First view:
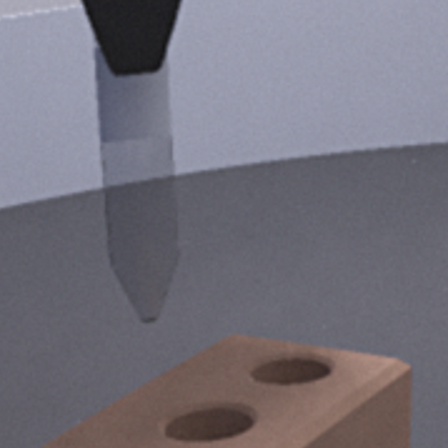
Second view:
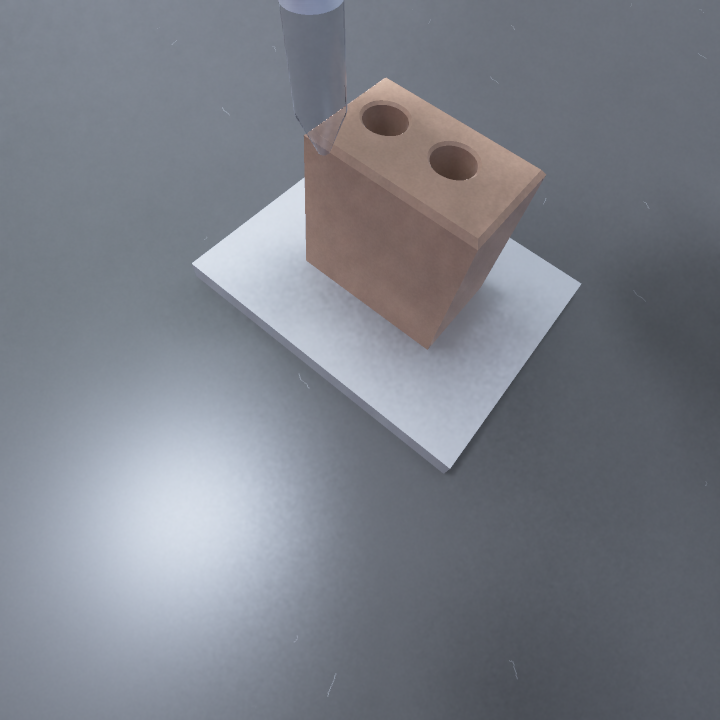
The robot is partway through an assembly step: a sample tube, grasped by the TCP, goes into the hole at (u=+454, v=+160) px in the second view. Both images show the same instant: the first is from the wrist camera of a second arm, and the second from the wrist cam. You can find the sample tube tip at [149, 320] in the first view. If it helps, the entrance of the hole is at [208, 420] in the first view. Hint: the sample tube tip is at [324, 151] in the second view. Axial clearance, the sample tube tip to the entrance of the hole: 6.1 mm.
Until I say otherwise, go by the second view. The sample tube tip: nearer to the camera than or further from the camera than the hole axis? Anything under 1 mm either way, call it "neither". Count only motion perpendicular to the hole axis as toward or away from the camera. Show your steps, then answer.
The second view: tip at [324, 151], hole at [454, 160]
The first view: tip at [149, 320], hole at [208, 420]
Let g be the gap along the axis, d the offset away from the second view's camera, and s the offset to the right in the second view
s ≈ -36.5 mm
In the second view it looks -7.3 mm out along the axis: 0.79 g + 0.6 d + 0.1 s = -7.3
In the first view it looks -9.6 mm across the axis (right is positive): 0.99 d - 0.12 s = -9.6
Solving: g = 6.1 mm, d = -14.1 mm
=> nearer
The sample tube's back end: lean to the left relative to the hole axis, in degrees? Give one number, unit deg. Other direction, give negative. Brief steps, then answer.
Tip at [324, 151]
30 mm back along its center line: [313, 27]
If it were straight, that would be at [327, 28]
The difference has a component of 13.8 px to the left
At about 4.82 px/mm, that's 13.8 / 4.82 = 2.9 mm
Its back end leans asin(2.9 / 30) = 6° that way, so its tip points to the right
=> 6
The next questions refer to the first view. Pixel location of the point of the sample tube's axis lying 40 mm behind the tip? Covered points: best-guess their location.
[134, 113]
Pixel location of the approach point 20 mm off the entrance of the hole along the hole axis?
[199, 305]
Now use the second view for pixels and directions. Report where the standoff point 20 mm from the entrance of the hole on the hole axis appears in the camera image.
[476, 95]
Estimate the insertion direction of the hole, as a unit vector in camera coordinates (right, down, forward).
[-0.10, 0.43, 0.90]
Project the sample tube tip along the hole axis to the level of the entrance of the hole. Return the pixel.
[323, 169]
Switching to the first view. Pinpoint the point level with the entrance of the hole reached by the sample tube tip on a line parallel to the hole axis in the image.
[152, 349]
